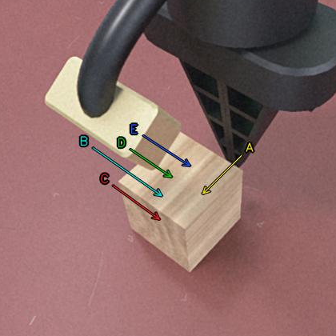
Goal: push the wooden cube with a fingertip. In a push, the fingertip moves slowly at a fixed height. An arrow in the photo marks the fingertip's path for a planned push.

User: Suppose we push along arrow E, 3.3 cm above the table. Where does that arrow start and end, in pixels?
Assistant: From (143, 135) to (189, 165)

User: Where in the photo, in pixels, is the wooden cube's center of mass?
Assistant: (183, 201)

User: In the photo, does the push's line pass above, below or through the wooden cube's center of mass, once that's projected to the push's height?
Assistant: Above it

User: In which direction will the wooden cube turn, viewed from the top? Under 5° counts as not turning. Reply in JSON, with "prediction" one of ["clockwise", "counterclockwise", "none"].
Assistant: {"prediction": "clockwise"}
